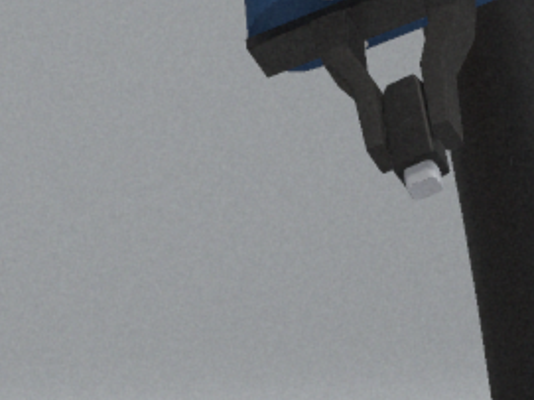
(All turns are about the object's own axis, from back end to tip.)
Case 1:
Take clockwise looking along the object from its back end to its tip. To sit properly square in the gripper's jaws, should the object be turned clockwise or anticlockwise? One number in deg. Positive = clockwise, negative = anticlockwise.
-3
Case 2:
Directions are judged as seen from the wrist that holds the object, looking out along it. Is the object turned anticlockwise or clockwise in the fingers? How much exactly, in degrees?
clockwise, 3 deg
